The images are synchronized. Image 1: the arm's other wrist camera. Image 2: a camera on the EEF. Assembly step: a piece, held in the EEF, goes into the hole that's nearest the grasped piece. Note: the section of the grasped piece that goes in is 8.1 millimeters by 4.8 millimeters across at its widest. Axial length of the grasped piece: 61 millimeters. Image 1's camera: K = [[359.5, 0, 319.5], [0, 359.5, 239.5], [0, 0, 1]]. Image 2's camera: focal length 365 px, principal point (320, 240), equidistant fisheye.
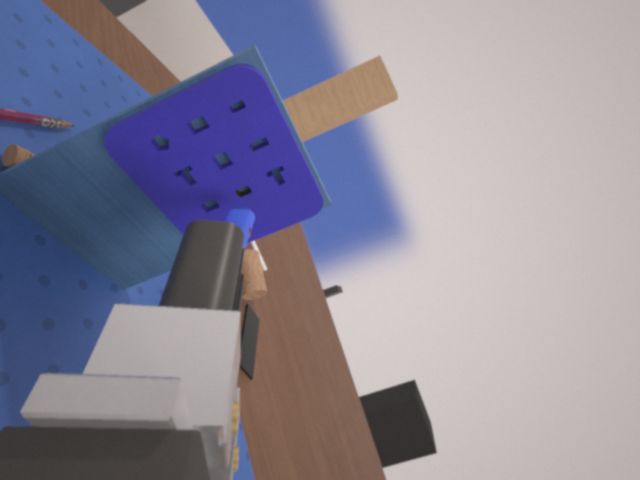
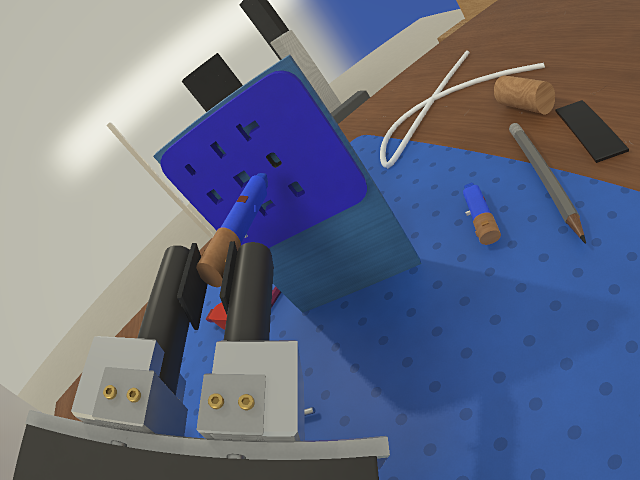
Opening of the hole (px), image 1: (243, 191)
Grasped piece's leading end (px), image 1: (243, 211)
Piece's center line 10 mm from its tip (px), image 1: (240, 219)
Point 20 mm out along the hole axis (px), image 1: (242, 212)
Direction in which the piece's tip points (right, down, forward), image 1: [-0.02, -0.46, 0.89]
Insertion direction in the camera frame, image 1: [-0.13, -0.66, 0.74]
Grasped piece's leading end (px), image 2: (263, 178)
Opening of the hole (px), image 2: (273, 160)
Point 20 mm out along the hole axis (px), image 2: (268, 178)
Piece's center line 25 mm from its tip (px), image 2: (243, 212)
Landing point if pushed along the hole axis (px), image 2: (269, 159)
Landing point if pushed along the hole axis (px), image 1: (244, 188)
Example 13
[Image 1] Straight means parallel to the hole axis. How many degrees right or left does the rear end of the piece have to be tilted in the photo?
8° right.
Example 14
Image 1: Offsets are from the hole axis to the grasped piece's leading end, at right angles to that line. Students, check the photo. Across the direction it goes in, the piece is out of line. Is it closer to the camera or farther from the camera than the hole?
Closer
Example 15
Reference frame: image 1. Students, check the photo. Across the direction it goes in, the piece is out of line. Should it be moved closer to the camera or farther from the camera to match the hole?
Farther
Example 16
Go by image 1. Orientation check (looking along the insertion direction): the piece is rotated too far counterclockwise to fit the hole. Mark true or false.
False
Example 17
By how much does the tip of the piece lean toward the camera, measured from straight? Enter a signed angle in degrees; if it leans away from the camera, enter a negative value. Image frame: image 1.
-13°
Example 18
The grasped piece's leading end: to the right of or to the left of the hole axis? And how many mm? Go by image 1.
1 mm right
